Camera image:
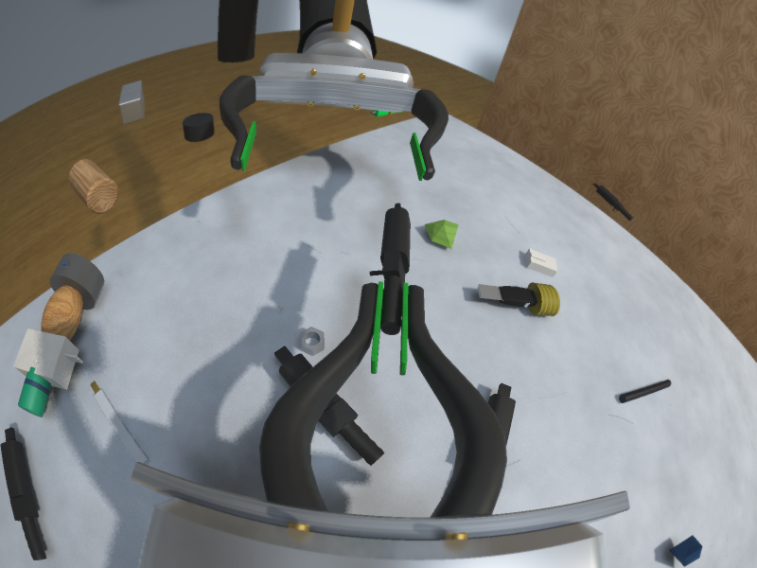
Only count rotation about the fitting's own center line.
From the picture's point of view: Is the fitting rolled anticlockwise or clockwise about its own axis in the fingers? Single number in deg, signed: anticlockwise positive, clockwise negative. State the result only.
12
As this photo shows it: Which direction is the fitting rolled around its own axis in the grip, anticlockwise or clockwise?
Anticlockwise
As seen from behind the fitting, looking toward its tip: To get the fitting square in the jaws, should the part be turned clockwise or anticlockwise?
Clockwise
